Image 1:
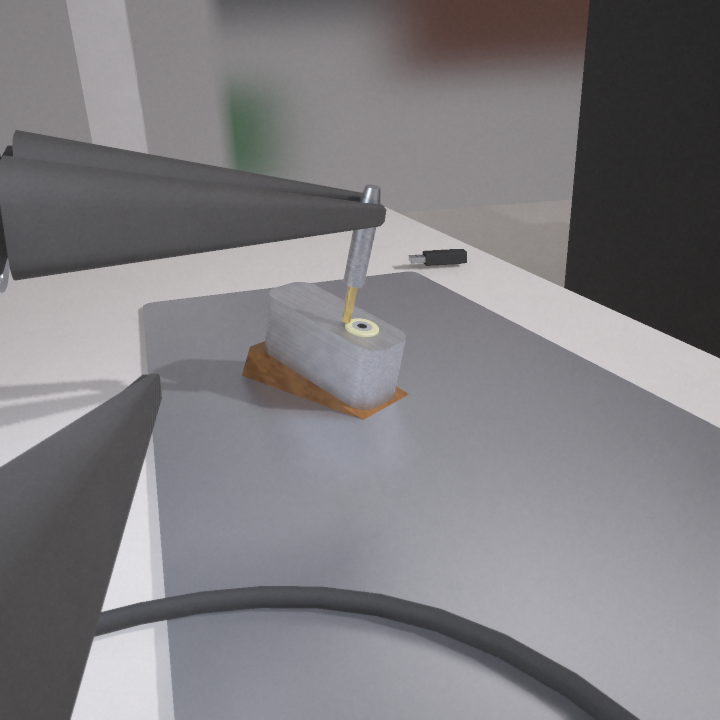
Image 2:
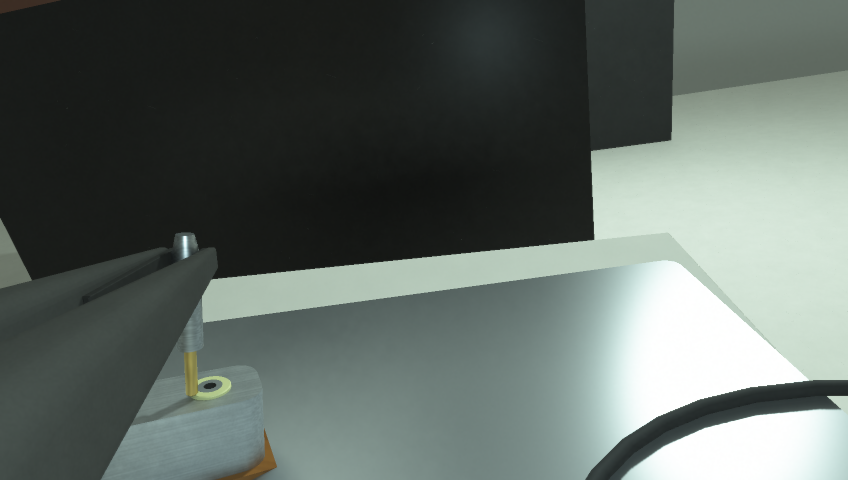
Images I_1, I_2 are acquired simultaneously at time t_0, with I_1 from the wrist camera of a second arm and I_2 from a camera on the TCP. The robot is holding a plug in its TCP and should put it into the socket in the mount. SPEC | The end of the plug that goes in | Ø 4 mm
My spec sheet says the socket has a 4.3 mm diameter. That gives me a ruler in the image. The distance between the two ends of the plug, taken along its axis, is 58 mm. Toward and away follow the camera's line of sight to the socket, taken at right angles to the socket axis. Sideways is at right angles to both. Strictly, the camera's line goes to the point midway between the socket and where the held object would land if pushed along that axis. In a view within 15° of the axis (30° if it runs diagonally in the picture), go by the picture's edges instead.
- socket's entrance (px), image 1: (362, 326)
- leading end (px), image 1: (345, 322)
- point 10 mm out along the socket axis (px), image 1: (365, 304)
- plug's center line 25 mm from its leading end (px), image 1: (356, 267)
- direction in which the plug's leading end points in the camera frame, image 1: [-0.19, 0.85, 0.50]
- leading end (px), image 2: (192, 394)
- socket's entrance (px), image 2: (209, 385)
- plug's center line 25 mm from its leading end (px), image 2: (189, 327)
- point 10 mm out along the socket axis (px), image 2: (208, 361)
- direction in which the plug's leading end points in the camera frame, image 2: [-0.06, 0.98, 0.21]
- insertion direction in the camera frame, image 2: [-0.05, 0.97, 0.26]
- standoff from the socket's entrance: 0 mm
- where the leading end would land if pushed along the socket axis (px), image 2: (192, 394)
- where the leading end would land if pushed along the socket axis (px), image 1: (345, 322)

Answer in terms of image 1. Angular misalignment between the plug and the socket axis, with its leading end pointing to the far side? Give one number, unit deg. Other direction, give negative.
-1

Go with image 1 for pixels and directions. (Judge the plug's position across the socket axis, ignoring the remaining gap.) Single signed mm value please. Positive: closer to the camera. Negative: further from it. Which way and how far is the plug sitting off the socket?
-1

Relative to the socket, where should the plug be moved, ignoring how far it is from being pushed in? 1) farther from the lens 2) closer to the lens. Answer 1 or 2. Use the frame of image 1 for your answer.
2

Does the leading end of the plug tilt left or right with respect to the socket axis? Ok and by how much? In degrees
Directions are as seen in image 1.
3° left

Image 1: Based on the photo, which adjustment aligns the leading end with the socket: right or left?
right

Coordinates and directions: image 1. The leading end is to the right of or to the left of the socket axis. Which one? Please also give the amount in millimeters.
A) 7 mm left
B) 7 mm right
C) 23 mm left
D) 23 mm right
A
